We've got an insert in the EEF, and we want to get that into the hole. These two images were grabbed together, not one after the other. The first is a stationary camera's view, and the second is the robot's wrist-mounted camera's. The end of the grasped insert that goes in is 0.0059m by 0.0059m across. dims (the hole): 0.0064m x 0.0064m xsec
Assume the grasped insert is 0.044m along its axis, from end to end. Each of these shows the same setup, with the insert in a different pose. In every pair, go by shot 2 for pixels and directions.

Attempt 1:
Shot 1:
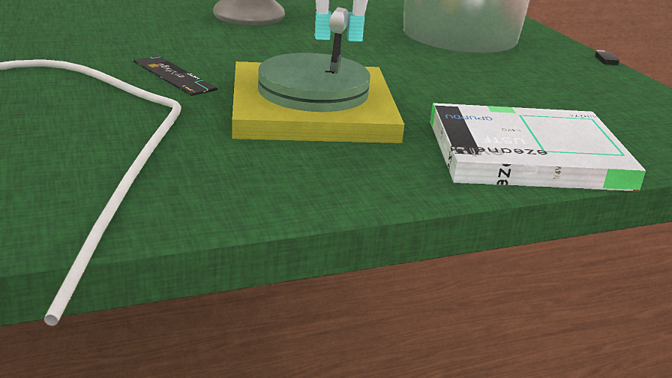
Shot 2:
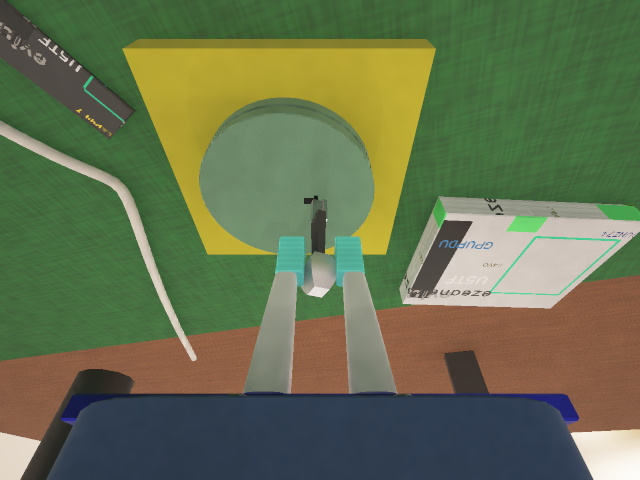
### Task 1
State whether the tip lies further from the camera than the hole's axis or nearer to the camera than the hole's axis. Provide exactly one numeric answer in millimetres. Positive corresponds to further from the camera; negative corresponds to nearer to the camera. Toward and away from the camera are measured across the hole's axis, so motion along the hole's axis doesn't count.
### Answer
0.2

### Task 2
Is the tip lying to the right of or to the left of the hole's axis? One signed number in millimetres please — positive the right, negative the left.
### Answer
3.2

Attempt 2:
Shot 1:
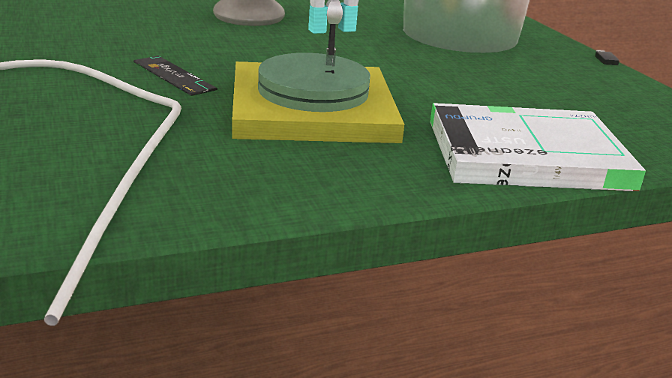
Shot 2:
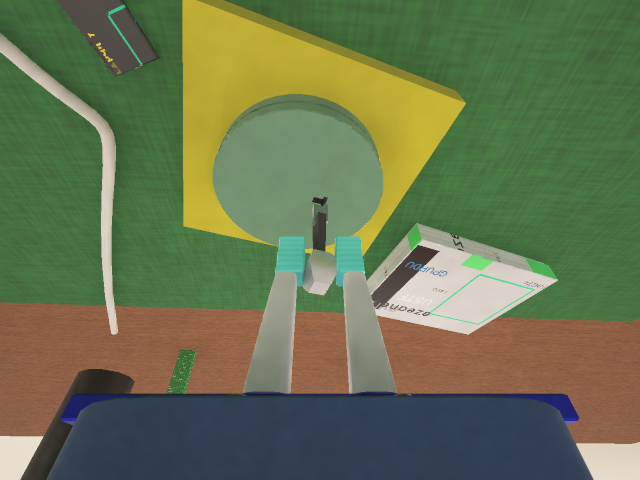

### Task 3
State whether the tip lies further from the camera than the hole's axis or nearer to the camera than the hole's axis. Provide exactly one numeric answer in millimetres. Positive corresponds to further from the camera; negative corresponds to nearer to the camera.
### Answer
-0.2

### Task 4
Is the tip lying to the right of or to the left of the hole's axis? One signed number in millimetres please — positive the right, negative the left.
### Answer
0.0

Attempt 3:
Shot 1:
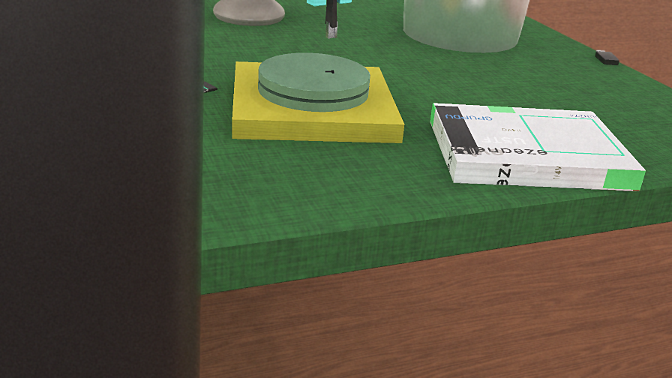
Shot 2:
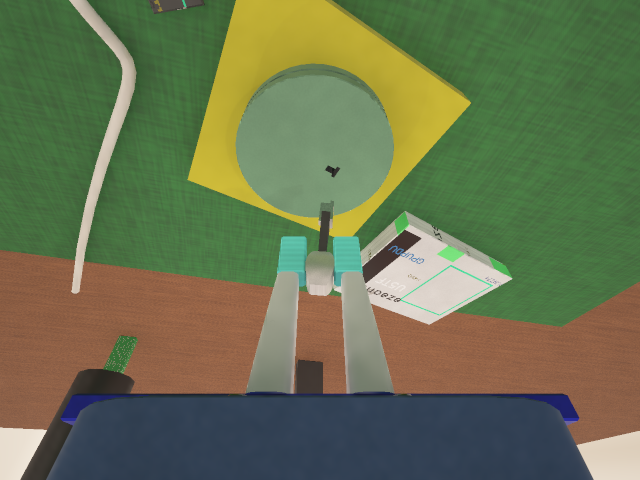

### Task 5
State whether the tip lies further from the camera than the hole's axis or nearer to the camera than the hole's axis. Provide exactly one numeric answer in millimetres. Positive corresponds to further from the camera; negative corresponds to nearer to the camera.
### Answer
1.8

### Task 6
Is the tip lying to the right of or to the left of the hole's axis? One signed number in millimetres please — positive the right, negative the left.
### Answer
-2.7

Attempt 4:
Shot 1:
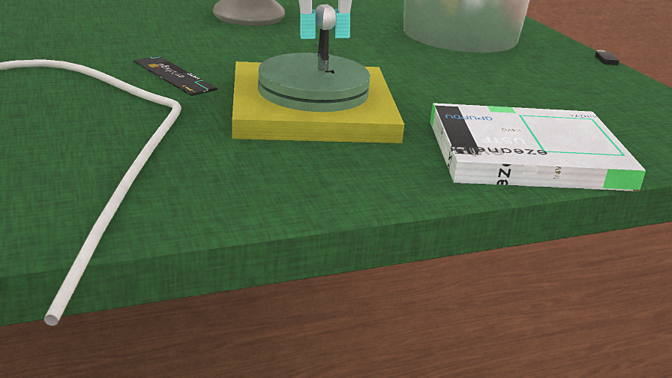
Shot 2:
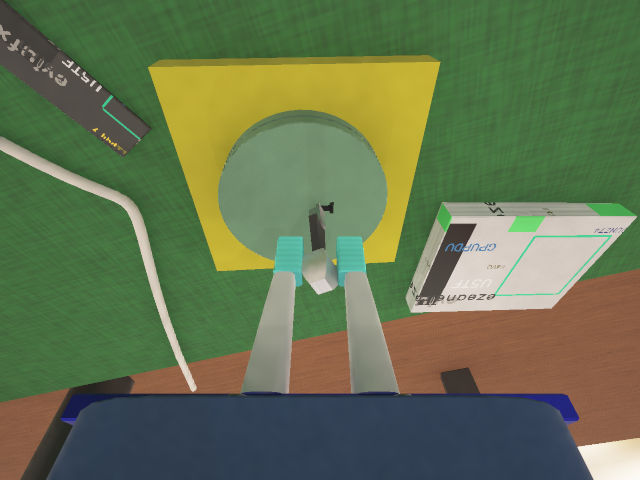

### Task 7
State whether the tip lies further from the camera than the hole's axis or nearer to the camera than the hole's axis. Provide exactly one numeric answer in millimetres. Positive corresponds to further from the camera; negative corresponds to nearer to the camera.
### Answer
-0.7

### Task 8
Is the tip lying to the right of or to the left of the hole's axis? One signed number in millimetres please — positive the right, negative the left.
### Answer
-5.1

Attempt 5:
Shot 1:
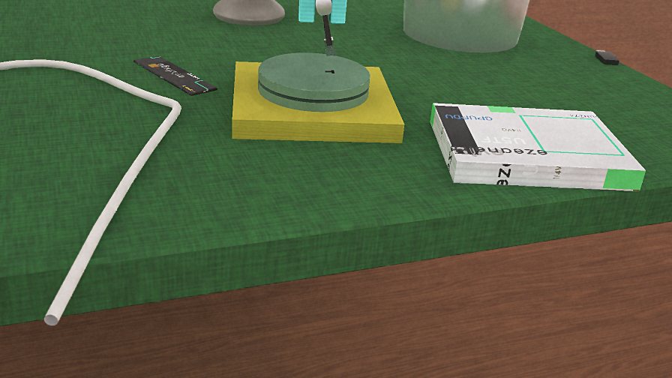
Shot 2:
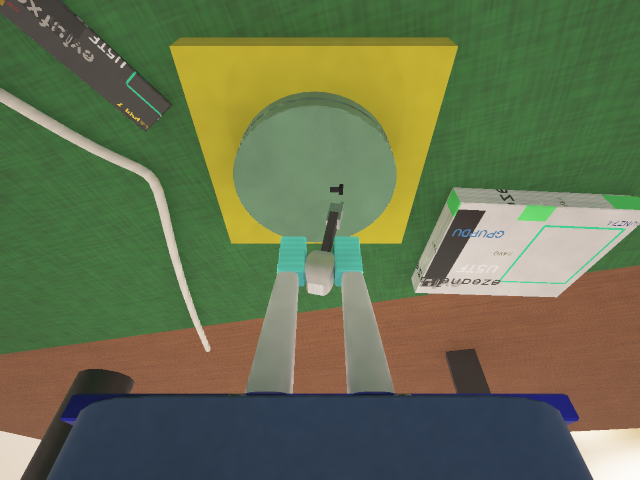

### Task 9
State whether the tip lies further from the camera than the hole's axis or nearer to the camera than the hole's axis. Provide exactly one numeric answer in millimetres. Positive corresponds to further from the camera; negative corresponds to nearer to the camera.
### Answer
0.0

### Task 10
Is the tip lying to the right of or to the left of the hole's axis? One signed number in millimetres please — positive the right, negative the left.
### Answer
-0.1

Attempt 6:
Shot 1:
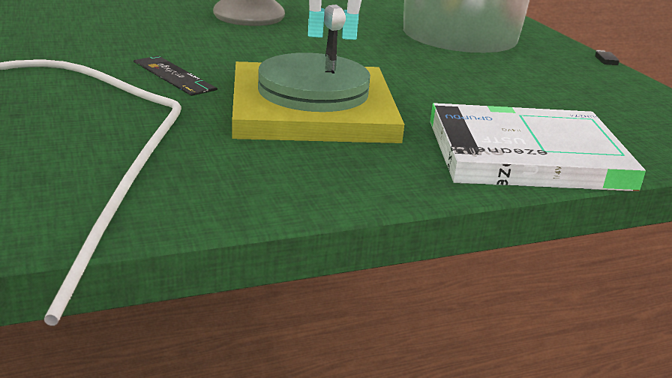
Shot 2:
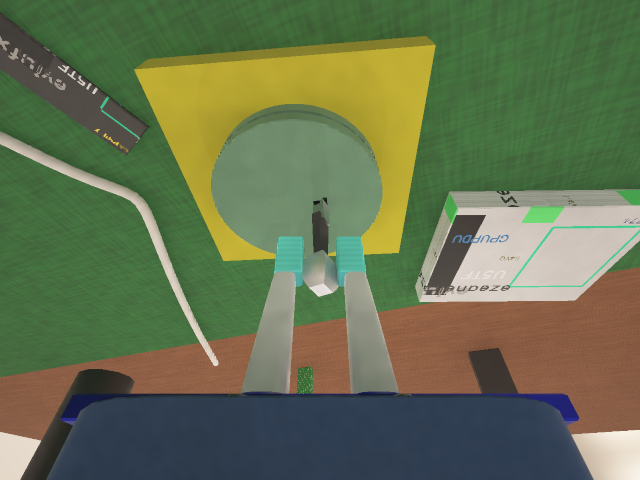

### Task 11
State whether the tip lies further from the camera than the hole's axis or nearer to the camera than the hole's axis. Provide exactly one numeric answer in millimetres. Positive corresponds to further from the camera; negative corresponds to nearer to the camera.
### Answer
0.0

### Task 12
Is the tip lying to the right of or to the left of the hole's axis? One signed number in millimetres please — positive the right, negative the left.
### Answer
0.0
